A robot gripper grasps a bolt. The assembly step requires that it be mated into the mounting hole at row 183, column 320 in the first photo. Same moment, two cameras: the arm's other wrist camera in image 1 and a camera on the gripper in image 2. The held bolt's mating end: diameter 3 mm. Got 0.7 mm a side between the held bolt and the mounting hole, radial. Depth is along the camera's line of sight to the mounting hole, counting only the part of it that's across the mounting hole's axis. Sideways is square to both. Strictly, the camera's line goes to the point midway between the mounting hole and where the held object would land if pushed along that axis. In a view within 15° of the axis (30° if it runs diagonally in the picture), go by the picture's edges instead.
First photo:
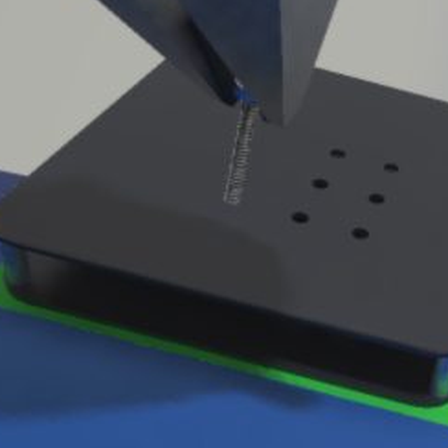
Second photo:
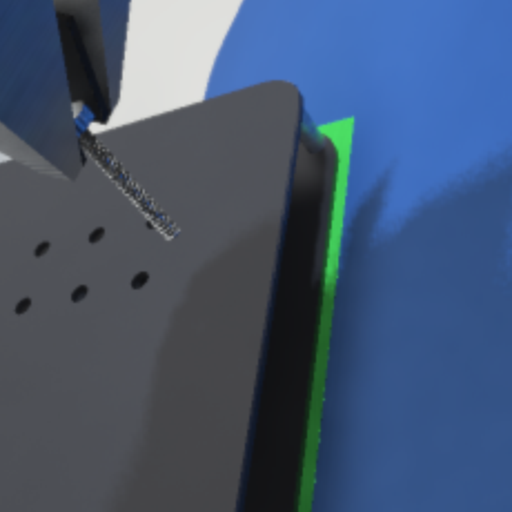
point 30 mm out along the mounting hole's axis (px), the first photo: [329, 81]
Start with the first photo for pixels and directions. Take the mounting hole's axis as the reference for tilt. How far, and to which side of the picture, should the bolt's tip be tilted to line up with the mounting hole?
9° to the right
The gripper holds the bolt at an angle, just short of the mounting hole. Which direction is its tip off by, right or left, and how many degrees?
Left, 9 degrees
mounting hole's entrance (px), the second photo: [79, 293]
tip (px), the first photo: [231, 200]
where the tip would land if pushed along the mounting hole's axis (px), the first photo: [231, 267]
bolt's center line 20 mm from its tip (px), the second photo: [96, 150]
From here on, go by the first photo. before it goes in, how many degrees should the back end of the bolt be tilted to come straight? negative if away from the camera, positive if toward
+3°
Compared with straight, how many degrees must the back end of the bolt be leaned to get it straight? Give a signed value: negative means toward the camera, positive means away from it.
-3°
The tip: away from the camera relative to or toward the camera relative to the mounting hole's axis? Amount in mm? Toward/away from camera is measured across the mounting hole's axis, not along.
toward, 33.4 mm
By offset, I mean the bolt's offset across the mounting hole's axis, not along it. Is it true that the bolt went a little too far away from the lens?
No
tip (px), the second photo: [173, 234]
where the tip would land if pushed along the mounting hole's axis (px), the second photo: [229, 292]
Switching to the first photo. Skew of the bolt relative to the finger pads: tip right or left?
left
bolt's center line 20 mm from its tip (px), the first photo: [247, 117]
